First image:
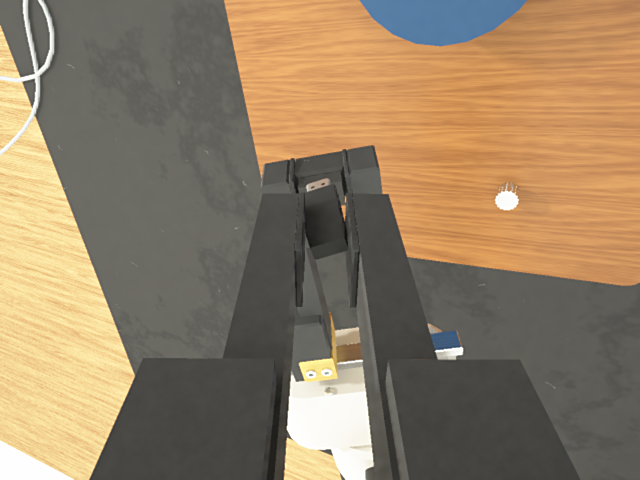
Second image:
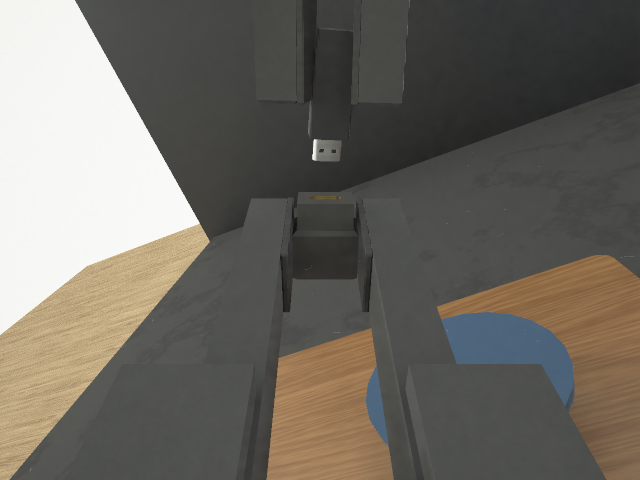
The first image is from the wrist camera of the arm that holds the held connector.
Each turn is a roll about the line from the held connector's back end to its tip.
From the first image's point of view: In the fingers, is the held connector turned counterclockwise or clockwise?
Counterclockwise
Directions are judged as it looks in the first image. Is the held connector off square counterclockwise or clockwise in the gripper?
Counterclockwise
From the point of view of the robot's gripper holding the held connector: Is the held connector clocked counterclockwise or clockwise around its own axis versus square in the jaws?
Counterclockwise
